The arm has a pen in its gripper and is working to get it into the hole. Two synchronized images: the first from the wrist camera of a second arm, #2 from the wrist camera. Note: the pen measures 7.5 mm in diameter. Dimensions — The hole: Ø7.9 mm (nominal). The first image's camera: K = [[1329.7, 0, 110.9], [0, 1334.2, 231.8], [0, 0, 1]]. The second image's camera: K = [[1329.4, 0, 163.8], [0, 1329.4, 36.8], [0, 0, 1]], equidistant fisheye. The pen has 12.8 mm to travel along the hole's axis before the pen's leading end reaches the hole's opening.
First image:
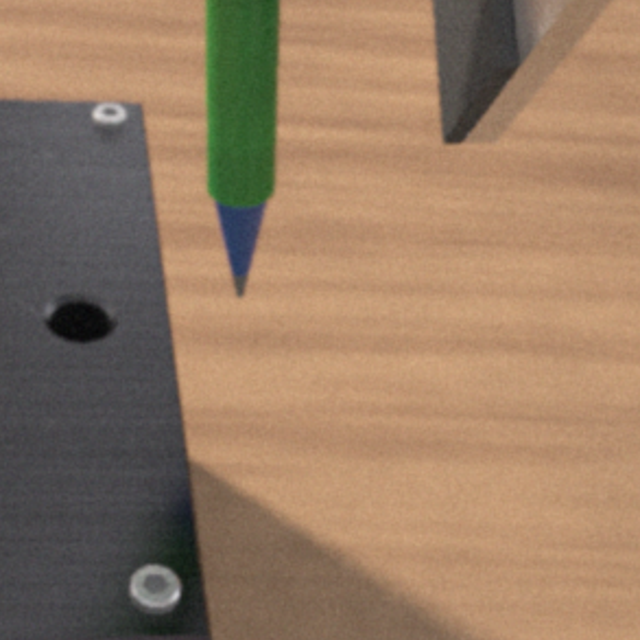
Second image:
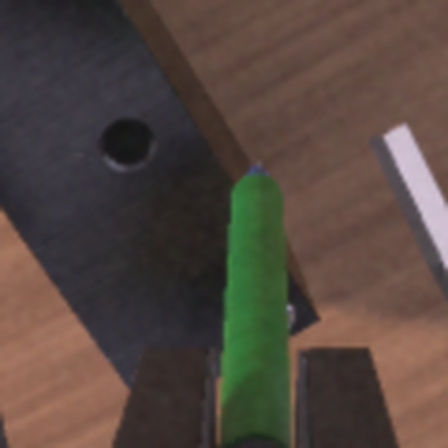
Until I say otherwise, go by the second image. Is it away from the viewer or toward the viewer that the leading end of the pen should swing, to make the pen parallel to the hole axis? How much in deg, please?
2 degrees toward
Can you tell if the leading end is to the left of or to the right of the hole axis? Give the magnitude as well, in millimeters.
19.4 mm right
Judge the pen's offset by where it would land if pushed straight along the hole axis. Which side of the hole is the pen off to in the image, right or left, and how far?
Right, 19.4 mm
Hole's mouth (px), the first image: (80, 317)
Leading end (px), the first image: (239, 296)
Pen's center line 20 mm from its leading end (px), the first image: (241, 148)
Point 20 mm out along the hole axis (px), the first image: (90, 191)
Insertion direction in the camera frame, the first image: [-0.07, 0.77, 0.63]
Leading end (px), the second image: (257, 163)
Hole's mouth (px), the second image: (127, 144)
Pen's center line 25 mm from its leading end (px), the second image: (257, 222)
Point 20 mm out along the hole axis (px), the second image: (133, 187)
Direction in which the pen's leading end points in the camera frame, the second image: [0.07, -0.24, 0.97]
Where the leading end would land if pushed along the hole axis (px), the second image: (247, 138)
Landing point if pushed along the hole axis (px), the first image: (225, 374)
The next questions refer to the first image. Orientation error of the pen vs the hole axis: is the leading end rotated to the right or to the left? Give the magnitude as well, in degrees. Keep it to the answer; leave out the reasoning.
7 degrees right
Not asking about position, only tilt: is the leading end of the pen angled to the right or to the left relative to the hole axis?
Right
